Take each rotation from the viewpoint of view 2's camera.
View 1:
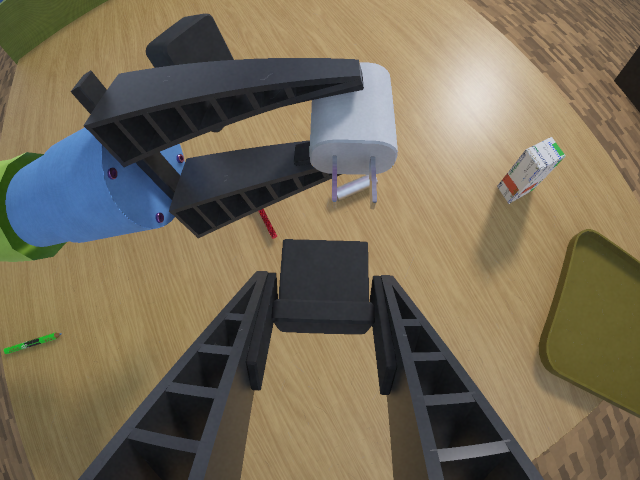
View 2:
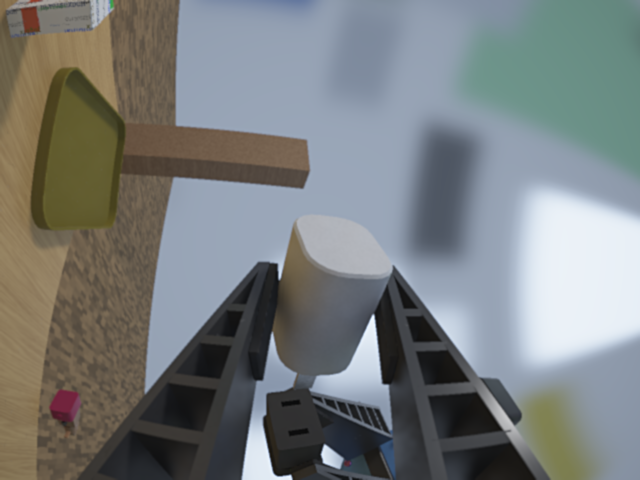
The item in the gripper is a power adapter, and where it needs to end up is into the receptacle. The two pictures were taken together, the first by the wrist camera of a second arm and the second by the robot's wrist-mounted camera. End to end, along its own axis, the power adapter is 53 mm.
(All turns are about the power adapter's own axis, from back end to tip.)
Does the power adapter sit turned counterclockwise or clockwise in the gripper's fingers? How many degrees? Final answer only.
Counterclockwise, 16°
